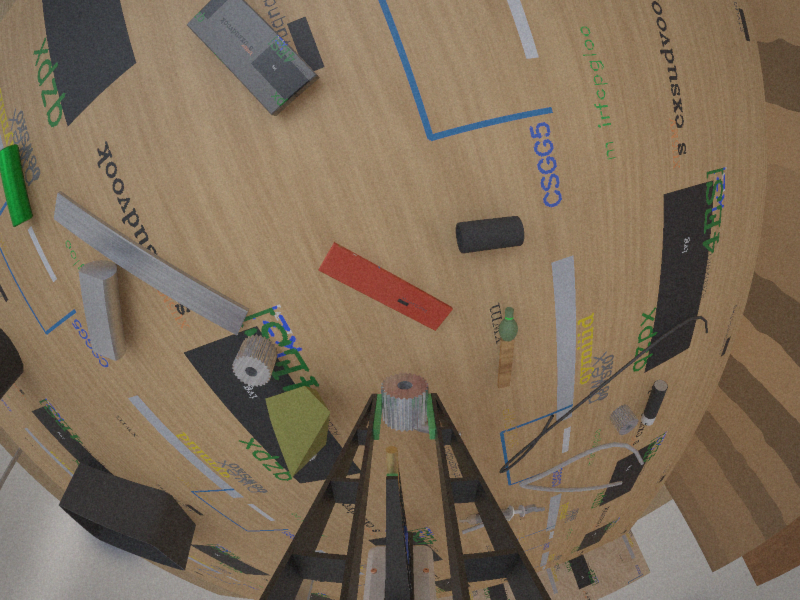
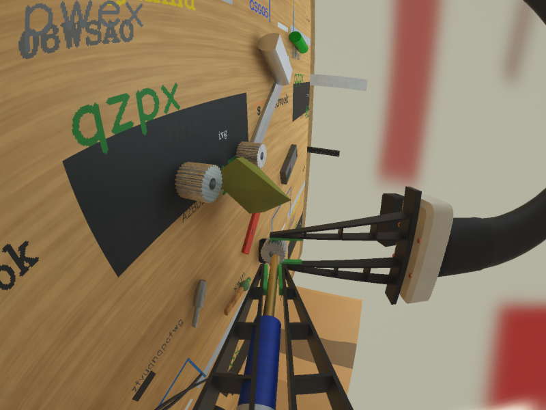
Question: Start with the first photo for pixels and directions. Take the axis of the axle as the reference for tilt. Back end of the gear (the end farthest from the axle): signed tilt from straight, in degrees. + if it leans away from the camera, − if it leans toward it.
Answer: -6°

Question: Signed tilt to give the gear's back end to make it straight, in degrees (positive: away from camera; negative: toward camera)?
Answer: +6°

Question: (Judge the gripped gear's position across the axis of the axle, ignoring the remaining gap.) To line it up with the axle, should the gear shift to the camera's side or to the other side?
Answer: the camera's side

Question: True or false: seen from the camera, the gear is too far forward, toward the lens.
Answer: False

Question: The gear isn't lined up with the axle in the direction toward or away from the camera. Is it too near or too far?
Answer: Too far

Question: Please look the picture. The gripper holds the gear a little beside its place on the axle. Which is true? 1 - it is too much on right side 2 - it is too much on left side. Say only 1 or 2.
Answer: 1

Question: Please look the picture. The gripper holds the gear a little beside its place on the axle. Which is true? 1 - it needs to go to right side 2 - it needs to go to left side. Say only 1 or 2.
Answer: 2

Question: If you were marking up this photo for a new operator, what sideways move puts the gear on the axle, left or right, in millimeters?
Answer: Left, 7.0 mm
